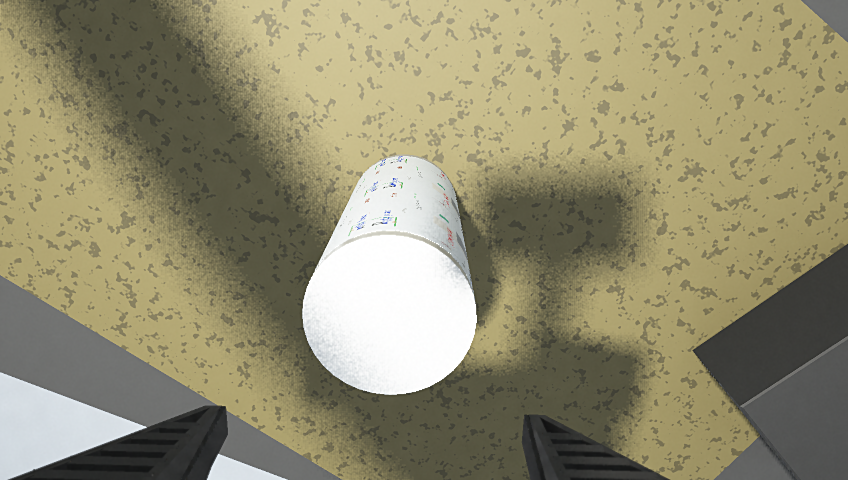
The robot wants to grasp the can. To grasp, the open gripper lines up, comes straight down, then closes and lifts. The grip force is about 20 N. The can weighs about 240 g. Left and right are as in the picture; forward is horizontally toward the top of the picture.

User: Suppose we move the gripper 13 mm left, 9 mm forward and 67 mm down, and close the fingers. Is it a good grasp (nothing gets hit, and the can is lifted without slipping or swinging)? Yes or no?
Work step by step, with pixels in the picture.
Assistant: Open fingertips: [245, 282] and [456, 288]
Their height above the table: 110 mm
Way in: a finger hits the can at [463, 307].
Answer: No

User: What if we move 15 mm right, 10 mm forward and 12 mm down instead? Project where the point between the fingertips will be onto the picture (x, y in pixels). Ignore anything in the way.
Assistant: [434, 361]

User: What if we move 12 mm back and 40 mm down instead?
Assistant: [386, 383]

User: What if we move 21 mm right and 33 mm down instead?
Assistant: [454, 358]
